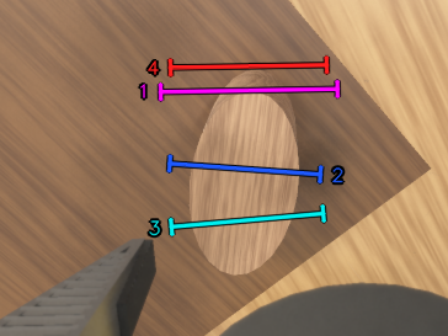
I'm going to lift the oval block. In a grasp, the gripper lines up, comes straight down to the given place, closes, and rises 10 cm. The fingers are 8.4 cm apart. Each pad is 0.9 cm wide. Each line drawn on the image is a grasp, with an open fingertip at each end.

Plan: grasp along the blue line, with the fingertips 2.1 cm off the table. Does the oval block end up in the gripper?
Yes.
